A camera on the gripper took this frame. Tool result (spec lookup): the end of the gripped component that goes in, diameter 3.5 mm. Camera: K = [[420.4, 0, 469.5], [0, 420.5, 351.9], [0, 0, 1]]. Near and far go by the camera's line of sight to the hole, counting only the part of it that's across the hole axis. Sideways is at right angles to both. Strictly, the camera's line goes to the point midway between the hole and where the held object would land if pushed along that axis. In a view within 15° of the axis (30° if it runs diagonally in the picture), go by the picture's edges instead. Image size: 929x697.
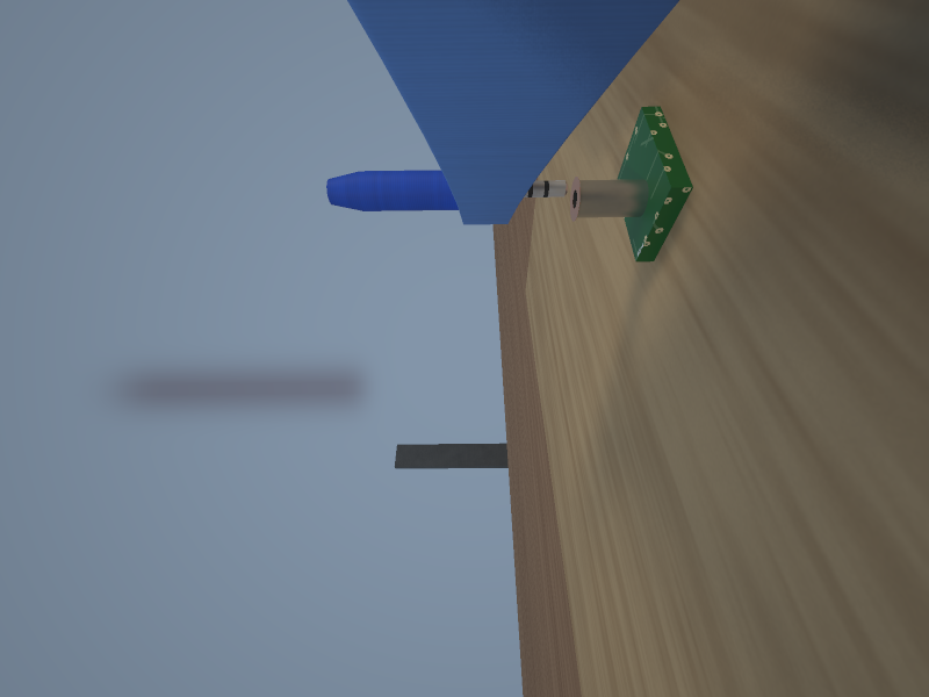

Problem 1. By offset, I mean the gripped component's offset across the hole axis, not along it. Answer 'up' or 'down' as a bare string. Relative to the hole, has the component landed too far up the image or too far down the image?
up
